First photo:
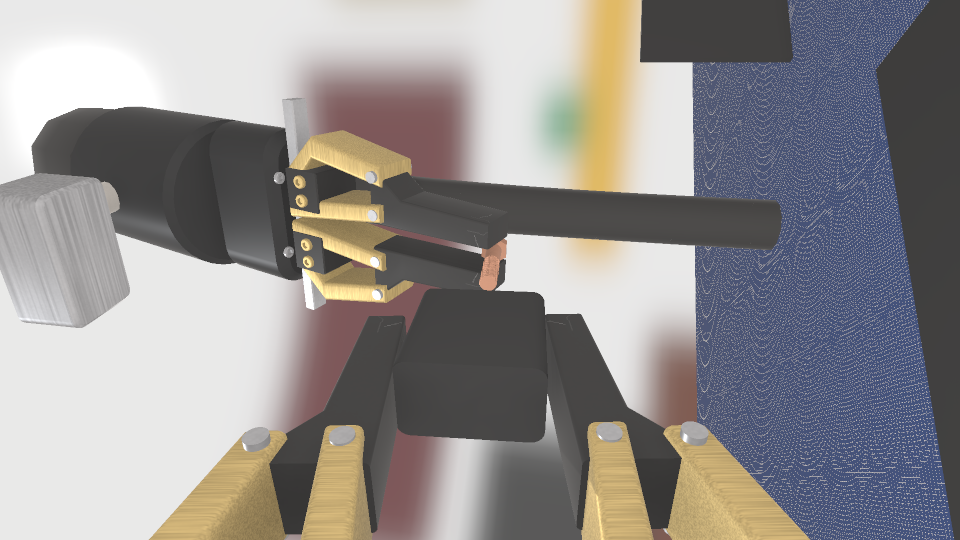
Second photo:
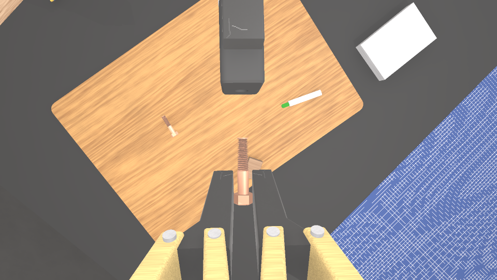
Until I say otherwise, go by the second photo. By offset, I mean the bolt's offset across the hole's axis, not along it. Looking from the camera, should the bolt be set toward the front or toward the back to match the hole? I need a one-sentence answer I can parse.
It should be set toward the back.
